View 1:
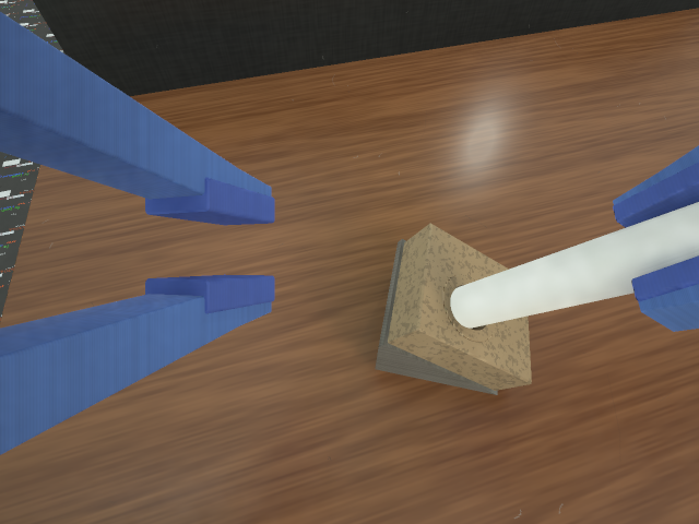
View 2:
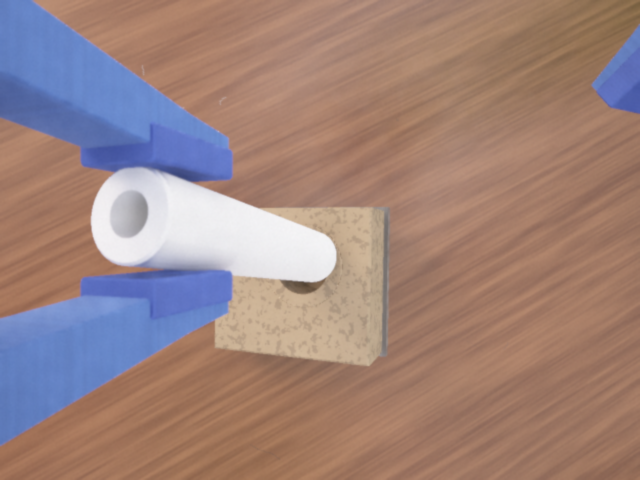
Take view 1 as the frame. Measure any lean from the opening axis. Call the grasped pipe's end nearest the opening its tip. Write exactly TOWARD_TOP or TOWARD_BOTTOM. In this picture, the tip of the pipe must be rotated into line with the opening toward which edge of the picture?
TOWARD_BOTTOM
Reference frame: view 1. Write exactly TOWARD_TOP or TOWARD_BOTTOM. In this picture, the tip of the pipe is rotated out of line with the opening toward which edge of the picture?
TOWARD_TOP
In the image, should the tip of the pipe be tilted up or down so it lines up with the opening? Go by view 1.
down
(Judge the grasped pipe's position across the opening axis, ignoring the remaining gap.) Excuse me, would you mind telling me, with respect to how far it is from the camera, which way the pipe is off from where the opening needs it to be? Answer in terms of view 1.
Too near the camera
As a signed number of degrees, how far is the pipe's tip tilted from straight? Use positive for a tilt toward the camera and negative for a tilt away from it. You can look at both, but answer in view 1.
-4.0°
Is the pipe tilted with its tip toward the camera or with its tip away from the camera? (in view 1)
It's tilted 4.0° with its tip away from the camera.
